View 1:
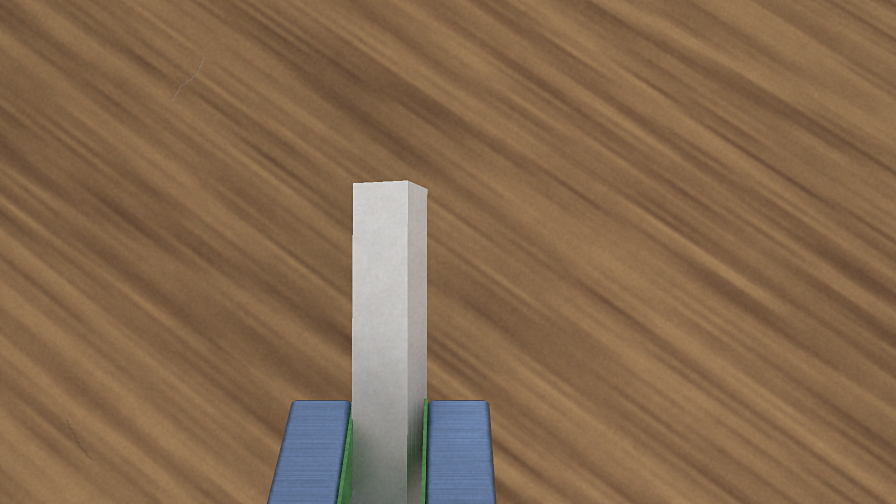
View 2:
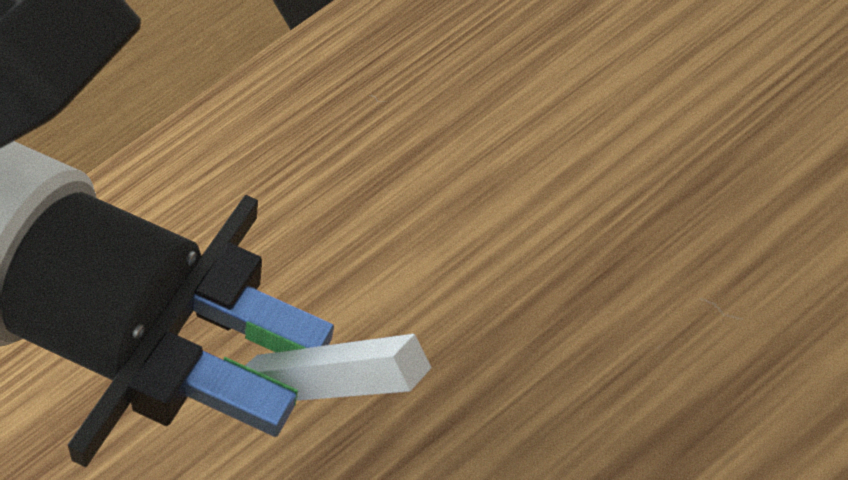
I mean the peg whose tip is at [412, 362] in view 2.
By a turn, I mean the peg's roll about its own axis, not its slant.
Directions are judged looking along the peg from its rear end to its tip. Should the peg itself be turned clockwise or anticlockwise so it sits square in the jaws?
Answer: Clockwise
